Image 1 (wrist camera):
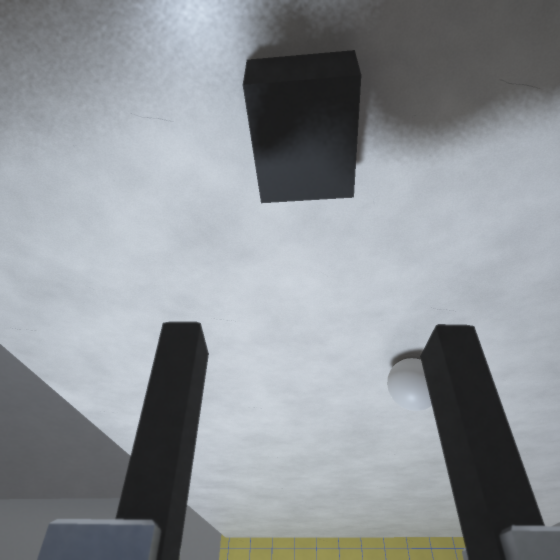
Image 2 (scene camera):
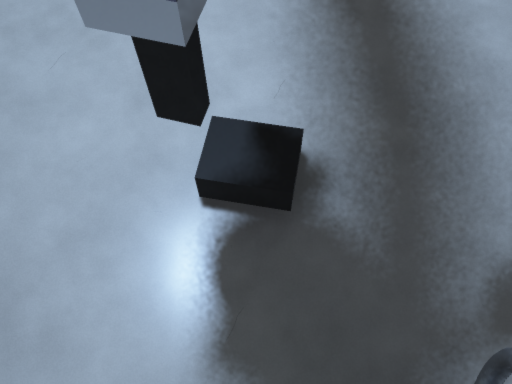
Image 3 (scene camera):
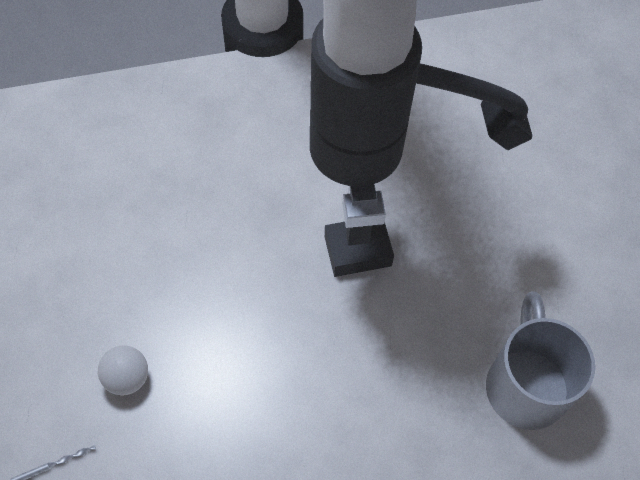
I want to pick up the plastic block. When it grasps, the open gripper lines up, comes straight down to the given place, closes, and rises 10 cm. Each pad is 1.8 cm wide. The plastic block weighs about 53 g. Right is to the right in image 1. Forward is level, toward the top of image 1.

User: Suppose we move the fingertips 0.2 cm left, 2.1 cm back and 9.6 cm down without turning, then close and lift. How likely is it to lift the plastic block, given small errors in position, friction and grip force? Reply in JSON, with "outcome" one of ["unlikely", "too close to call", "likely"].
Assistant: {"outcome": "too close to call"}

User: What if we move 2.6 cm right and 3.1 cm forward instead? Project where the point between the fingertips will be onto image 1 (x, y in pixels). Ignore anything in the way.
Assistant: (425, 270)

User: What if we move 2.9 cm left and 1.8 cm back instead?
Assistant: (229, 363)

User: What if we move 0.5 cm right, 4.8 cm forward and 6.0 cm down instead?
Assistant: (333, 95)

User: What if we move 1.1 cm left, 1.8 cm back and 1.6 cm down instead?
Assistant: (281, 324)

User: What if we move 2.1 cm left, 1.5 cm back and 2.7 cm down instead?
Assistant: (255, 296)

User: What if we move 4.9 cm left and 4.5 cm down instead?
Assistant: (184, 235)

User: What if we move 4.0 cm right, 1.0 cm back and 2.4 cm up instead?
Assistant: (452, 426)

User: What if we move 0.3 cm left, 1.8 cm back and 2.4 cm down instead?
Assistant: (302, 308)
